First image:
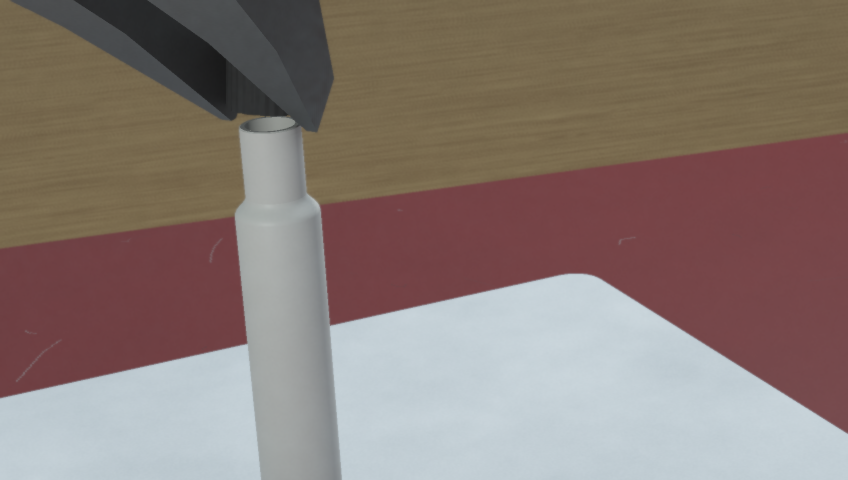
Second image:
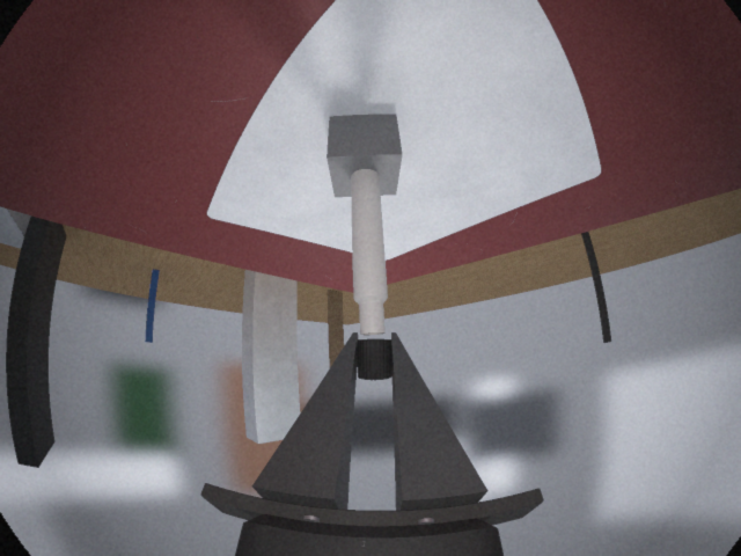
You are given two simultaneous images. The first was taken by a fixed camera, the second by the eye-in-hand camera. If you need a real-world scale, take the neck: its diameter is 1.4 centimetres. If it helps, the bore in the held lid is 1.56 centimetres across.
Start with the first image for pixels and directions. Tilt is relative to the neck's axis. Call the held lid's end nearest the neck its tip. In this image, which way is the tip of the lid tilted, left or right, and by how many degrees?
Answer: Left, 6 degrees
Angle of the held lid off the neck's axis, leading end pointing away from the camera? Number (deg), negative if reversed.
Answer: -4
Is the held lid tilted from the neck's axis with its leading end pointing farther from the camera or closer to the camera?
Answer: Closer
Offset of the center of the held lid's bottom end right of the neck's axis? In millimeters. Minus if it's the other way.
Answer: 0.2
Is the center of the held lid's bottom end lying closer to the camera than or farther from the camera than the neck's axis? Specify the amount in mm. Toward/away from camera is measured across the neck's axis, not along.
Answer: Farther, 1.7 mm
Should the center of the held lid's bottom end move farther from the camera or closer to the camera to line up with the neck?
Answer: Closer
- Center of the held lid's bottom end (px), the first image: (269, 108)
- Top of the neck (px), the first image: (269, 124)
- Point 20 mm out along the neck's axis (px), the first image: (262, 37)
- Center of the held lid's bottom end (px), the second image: (374, 339)
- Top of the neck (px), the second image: (372, 334)
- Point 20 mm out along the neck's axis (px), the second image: (374, 369)
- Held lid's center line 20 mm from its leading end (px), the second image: (374, 374)
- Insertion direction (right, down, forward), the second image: [-0.06, -0.96, 0.27]
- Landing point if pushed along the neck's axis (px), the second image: (374, 334)
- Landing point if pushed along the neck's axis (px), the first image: (270, 122)
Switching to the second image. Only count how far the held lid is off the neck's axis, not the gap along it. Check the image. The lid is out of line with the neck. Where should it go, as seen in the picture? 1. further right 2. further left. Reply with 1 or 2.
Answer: 2
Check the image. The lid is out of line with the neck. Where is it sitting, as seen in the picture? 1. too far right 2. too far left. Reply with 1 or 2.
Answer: 1
